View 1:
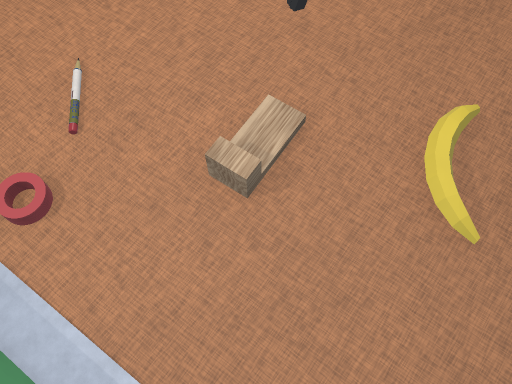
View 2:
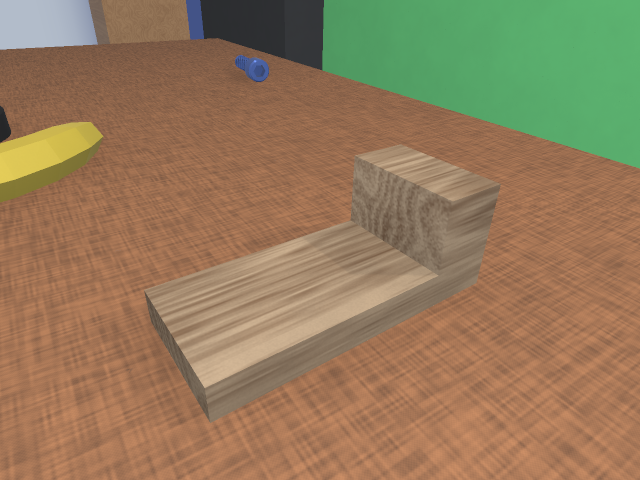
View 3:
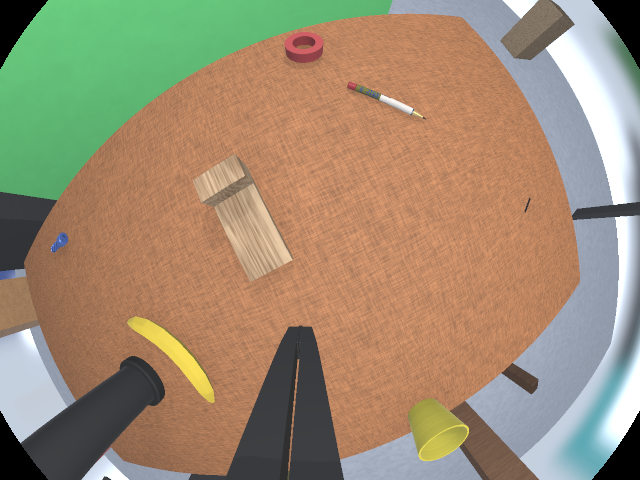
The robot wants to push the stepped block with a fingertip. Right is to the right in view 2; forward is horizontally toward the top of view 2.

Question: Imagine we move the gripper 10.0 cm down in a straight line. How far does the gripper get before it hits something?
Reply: All the way
